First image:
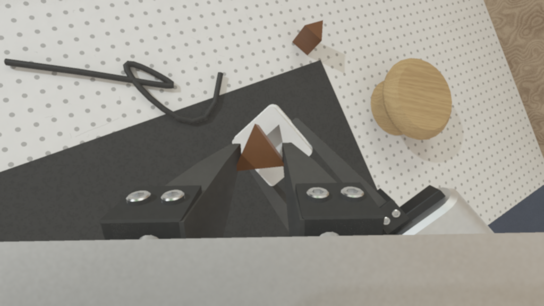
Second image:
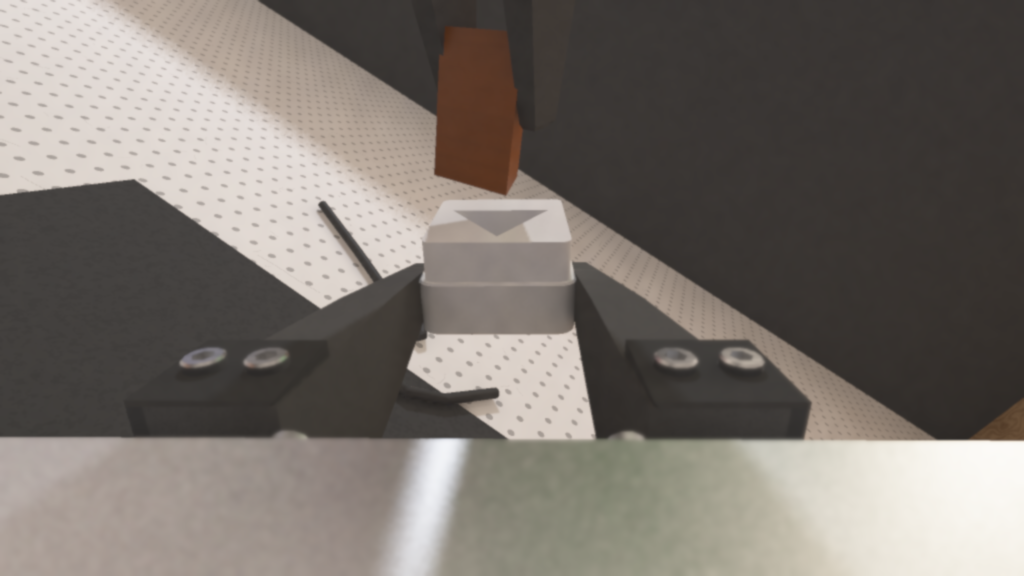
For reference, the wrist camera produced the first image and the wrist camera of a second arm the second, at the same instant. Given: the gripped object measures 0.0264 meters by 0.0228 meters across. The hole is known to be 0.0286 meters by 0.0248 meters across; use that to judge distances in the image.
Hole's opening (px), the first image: (271, 147)
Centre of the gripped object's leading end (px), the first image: (261, 148)
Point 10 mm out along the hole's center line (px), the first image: (270, 149)
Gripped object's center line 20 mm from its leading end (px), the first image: (259, 150)
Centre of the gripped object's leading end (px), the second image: (485, 182)
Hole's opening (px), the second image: (499, 218)
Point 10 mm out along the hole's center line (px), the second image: (498, 183)
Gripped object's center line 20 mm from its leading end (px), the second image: (492, 108)
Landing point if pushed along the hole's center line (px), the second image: (486, 214)
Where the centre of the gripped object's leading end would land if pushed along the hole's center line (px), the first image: (263, 146)

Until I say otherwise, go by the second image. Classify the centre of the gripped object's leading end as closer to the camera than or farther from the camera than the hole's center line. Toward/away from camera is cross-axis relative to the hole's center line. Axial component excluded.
Farther

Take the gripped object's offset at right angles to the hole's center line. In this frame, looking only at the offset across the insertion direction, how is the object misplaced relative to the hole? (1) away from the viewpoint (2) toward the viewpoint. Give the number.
1

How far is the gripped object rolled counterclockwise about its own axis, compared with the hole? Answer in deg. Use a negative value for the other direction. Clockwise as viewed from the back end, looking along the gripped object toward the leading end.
24

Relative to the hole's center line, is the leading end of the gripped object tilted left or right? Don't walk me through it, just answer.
Left

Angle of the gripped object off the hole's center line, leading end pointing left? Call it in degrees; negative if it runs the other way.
7

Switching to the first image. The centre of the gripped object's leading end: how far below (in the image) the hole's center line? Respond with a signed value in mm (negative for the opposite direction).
-0.5

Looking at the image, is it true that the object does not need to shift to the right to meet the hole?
No

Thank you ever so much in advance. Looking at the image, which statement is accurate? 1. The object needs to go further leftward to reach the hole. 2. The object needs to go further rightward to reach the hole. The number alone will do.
2
